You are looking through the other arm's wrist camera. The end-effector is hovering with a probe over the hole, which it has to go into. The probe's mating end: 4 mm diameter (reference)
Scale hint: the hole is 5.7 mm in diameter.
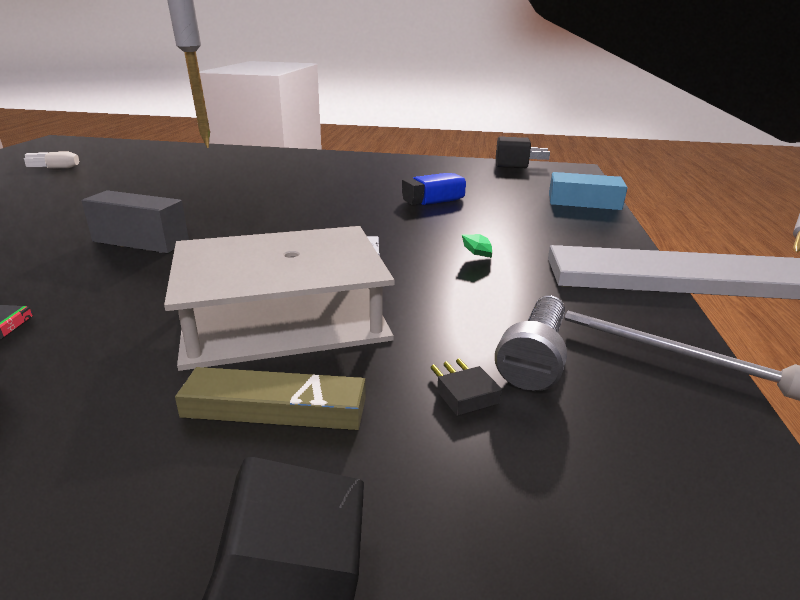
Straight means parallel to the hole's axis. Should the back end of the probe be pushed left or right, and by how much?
Right, 2°

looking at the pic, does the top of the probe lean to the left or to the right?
left

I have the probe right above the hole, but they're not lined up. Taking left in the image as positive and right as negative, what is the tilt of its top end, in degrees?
2°

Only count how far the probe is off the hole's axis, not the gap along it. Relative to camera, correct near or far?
Near

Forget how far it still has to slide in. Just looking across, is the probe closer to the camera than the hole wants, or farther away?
farther away

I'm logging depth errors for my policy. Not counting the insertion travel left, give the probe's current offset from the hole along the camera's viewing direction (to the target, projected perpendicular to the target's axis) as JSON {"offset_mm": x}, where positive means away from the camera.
{"offset_mm": 23.1}

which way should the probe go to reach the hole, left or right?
right
